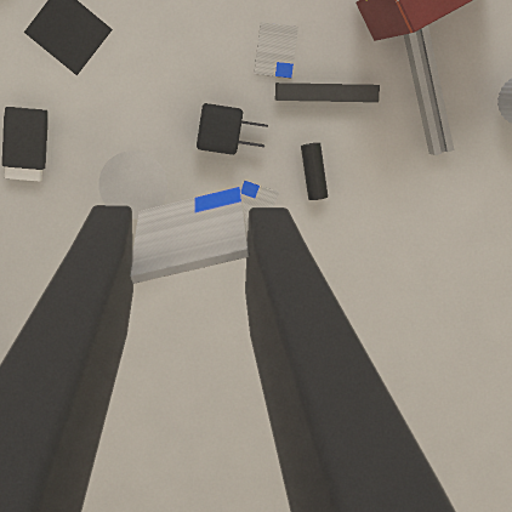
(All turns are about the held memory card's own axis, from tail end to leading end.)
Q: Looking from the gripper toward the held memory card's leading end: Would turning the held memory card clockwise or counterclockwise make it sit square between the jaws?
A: clockwise

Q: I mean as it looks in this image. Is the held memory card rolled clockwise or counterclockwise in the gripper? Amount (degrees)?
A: counterclockwise, 16°

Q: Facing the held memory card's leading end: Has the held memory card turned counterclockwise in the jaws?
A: no

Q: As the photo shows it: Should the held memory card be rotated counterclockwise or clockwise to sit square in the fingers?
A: clockwise
